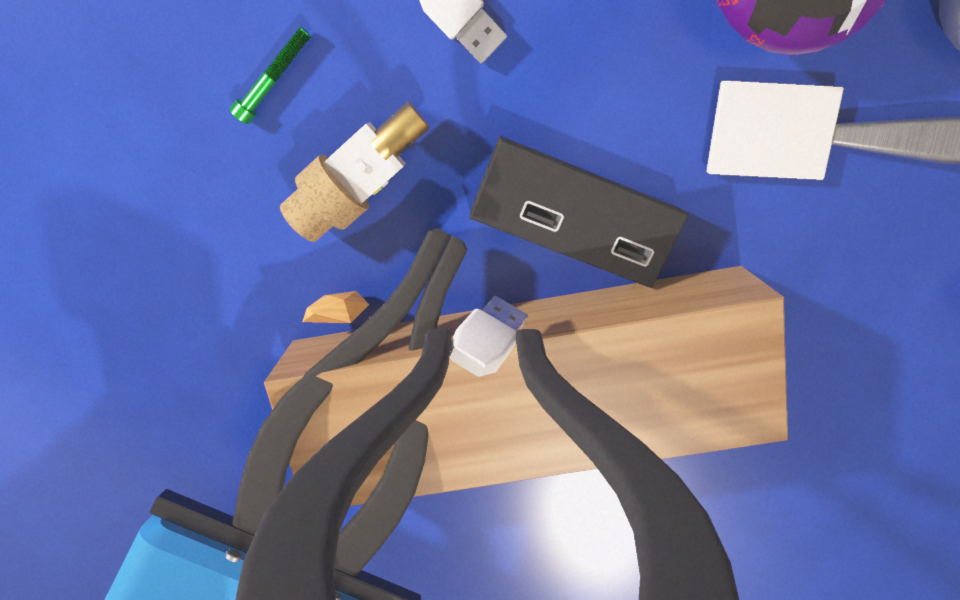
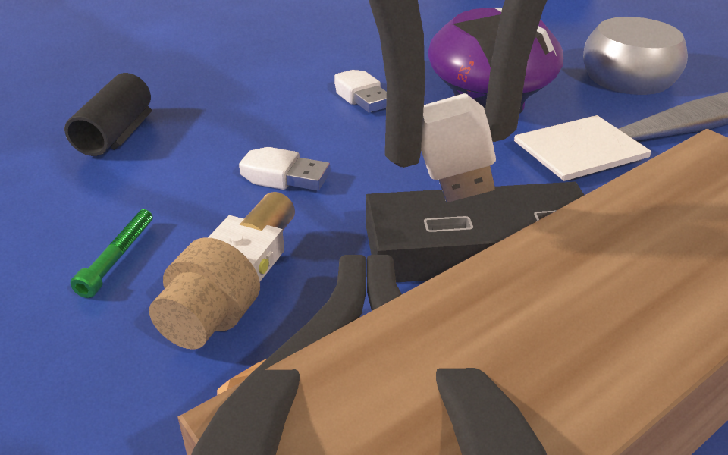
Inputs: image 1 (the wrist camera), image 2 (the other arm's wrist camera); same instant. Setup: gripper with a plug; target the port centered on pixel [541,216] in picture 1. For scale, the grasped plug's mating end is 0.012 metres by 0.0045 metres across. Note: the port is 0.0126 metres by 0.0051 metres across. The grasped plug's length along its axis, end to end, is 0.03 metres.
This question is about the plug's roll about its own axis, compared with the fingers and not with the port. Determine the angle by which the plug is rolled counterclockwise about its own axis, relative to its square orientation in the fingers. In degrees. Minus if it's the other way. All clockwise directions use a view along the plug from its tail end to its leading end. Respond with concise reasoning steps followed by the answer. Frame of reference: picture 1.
Across its leading end, its midline runs from (492, 300) to (526, 320)
Square in the fingers, that would run from (491, 306) to (527, 314)
So it's rolled about 21° clockwise
Final answer: -21
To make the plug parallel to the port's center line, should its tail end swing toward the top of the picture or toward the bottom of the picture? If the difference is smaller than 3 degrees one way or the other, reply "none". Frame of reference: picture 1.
Up
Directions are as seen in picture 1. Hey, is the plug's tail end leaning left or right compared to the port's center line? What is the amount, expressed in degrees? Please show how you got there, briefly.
Leading end at (509, 310)
30 mm back along its center line: (467, 361)
If it were straight, that would be at (514, 348)
The difference has a component of 46.2 px left
At about 3.78 px/mm, that's 46.2 / 3.78 = 12.2 mm
Its tail end leans asin(12.2 / 30) = 24° that way, so its leading end points right
Final answer: Left, 24 degrees
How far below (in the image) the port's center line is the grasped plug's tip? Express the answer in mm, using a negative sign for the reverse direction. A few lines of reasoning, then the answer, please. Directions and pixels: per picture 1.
Leading end at (509, 310), port at (541, 216)
Gap along the axis ≈ 29.8 mm
Pushed straight in, it lands at (505, 281)
Its miss has a component of 64.6 px toward the bottom of the picture
Scale that way ≈ 2.85 px/mm
Offset = 64.6 / 2.85 = 22.7 mm
Final answer: 22.7
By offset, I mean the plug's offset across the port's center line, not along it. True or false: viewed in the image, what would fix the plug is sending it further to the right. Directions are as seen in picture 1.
True
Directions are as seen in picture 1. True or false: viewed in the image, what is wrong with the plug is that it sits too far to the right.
False
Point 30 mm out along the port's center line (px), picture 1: (550, 237)
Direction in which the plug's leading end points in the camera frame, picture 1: [0.41, -0.45, 0.79]
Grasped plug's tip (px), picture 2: (469, 189)
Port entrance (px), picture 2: (448, 224)
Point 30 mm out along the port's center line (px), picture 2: (457, 135)
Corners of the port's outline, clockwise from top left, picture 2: (425, 220), (467, 217), (471, 227), (428, 230)
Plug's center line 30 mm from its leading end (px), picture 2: (446, 108)
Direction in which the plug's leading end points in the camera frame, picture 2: [0.28, 0.51, 0.81]
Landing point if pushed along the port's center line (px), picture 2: (457, 282)
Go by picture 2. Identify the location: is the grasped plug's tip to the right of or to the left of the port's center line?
Right
